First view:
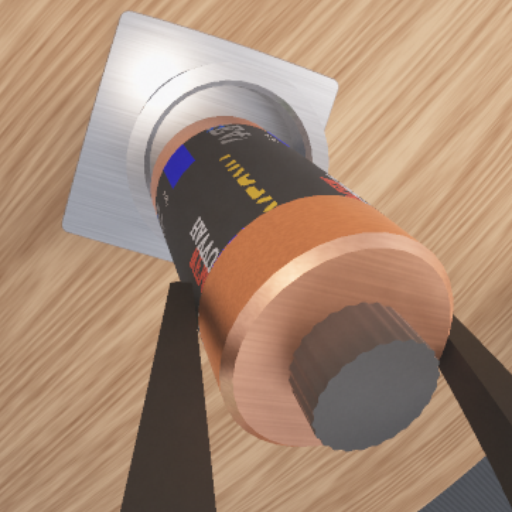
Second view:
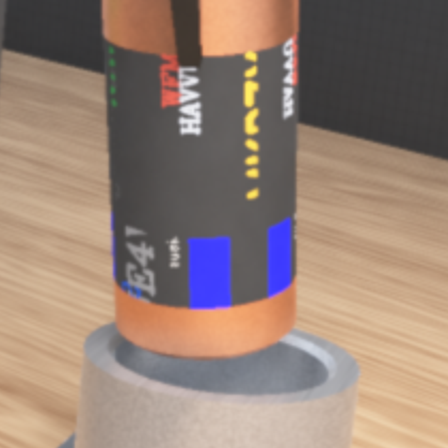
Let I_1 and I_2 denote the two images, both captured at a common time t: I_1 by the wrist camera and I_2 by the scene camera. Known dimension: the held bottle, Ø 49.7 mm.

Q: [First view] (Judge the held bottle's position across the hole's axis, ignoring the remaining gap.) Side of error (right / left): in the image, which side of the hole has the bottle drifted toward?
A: Left
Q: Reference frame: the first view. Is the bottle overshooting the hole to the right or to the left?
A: left
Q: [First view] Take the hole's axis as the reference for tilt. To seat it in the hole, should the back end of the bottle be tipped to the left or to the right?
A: left
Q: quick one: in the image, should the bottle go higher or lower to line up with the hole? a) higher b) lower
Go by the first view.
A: a
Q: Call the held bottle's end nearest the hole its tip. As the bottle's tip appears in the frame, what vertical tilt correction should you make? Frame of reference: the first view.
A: Tip tilted down
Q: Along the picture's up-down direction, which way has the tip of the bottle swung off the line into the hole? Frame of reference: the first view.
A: Upward
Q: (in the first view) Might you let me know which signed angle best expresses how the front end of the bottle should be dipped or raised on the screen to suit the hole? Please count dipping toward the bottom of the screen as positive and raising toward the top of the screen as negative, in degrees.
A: +7°
